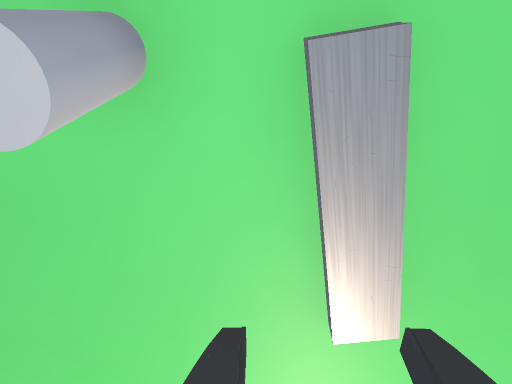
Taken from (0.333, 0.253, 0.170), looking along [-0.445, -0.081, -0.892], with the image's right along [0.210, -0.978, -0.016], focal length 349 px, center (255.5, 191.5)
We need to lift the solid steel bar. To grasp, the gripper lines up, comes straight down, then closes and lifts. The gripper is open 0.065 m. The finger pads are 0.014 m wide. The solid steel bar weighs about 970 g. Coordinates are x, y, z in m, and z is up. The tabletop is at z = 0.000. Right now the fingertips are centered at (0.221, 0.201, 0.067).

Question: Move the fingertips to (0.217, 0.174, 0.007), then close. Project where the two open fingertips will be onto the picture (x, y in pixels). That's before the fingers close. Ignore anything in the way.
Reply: (293, 265) and (405, 265)

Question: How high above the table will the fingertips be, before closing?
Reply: 0.007 m

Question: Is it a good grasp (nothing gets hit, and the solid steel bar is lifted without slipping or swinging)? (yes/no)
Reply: no
